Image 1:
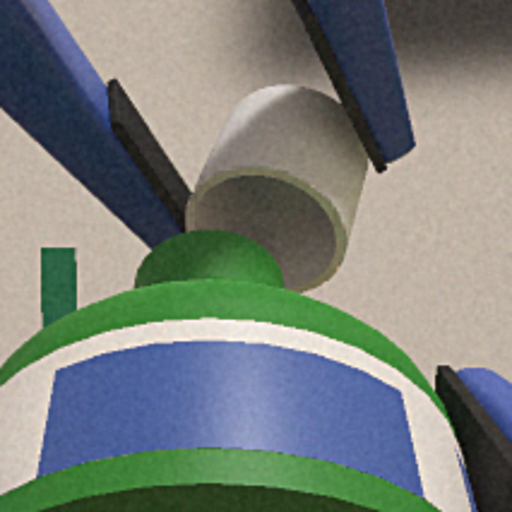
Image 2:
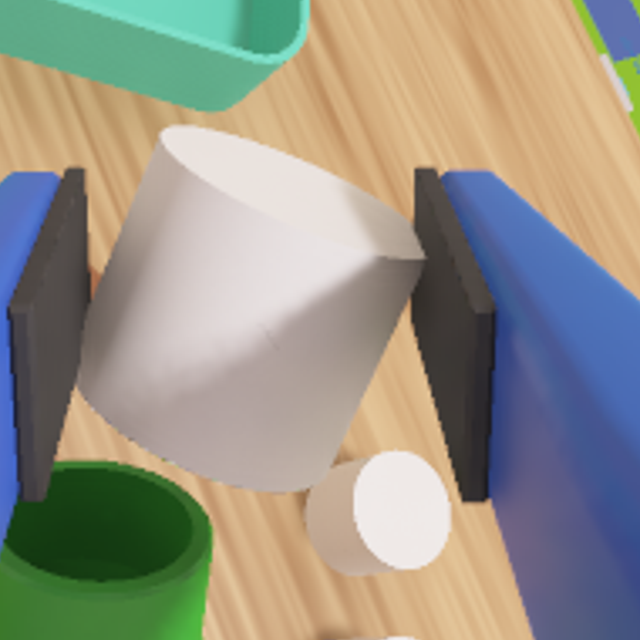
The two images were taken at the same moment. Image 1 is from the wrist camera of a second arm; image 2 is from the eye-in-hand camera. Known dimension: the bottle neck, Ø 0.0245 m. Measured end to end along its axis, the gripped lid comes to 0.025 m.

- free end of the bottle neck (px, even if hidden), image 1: (209, 288)
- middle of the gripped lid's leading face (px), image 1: (263, 235)
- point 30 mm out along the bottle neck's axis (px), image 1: (209, 187)
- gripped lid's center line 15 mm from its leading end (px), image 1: (282, 183)
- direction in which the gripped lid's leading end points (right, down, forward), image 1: [-0.27, 0.70, -0.66]
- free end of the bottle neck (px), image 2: (95, 520)
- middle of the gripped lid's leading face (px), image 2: (199, 408)
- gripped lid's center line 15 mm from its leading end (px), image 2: (256, 278)
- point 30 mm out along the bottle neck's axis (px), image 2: (123, 245)
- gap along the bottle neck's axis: 12 mm
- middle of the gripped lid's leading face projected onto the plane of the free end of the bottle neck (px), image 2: (186, 515)
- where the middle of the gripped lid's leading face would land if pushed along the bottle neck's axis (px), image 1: (267, 280)
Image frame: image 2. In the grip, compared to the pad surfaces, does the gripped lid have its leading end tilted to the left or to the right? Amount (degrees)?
23° left
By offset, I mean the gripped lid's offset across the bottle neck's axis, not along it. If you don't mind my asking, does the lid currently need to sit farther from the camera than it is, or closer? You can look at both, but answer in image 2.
closer
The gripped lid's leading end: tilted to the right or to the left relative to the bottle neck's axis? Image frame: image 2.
left
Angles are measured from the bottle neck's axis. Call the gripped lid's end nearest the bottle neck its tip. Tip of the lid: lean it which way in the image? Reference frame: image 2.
Right
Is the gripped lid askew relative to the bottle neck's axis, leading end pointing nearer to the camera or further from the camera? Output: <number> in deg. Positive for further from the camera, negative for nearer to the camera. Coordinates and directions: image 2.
-3
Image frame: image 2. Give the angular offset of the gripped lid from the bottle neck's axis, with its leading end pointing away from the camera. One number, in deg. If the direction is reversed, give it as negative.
-3
